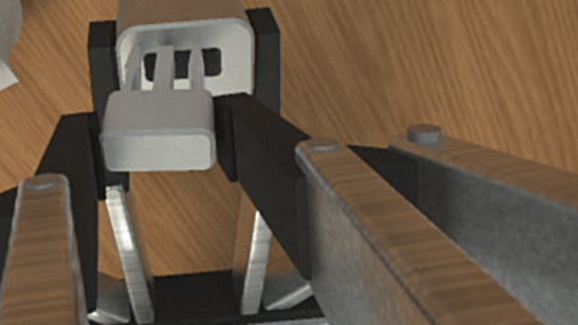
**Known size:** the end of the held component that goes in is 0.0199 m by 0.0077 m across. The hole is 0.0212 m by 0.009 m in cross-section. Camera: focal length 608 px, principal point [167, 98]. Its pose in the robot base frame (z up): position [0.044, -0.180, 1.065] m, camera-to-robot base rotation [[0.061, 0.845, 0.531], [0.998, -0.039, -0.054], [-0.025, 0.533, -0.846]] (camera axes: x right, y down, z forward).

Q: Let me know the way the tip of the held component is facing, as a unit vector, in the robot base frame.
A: [0.01, 0.02, -1.00]

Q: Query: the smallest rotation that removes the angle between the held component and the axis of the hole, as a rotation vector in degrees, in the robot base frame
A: [-6, 0, 0]

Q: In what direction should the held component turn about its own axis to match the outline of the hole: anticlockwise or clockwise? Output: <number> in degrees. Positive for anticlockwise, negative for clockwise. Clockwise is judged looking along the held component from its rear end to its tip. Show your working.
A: Across its tip, its midline runs from [133, 58] to [200, 56]
Matched to the hole, that would run from [133, 58] to [200, 56]
So it's rolled about 0°
=> 0

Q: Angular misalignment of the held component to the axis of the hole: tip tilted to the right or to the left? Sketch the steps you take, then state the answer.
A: Tip at [166, 57]
30 mm back along its center line: [160, 121]
If it were straight, that would be at [174, 121]
The difference has a component of 14.4 px to the left
At about 4.49 px/mm, that's 14.4 / 4.49 = 3.2 mm
Its rear end leans asin(3.2 / 30) = 6° that way, so its tip points to the right
=> right

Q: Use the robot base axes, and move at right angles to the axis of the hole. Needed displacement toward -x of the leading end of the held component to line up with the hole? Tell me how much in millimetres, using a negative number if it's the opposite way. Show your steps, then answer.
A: Move to the right ≈ 4.0 mm, along [-0.08, 0.99, -0.09]
Move further from the camera ≈ 4.3 mm, along [1.00, 0.08, 0.00]
x: 4.0 × -0.08 + 4.3 × 1.0 = 4.0 mm
=> -4.0

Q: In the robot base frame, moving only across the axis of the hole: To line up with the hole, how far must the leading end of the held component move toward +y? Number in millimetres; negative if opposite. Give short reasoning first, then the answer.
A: Move to the right ≈ 4.0 mm, along [-0.08, 0.99, -0.09]
Move further from the camera ≈ 4.3 mm, along [1.00, 0.08, 0.00]
y: 4.0 × 0.99 + 4.3 × 0.08 = 4.3 mm
=> 4.3

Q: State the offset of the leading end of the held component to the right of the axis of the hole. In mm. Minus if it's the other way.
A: -4.0

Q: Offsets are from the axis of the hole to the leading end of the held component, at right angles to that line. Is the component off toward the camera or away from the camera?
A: toward the camera

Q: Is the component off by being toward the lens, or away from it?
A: Toward the lens, 4.3 mm.

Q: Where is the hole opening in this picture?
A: [182, 64]

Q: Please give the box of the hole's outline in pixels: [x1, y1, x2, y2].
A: [142, 46, 221, 82]

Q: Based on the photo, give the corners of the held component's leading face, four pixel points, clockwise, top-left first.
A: [131, 45], [200, 43], [201, 69], [134, 71]

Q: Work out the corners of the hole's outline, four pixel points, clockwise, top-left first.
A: [142, 53], [221, 46], [221, 75], [145, 82]

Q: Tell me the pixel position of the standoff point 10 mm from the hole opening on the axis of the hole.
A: [186, 83]

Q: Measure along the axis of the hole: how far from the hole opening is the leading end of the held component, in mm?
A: 2.7 mm

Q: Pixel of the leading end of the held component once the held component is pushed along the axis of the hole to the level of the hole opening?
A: [166, 53]
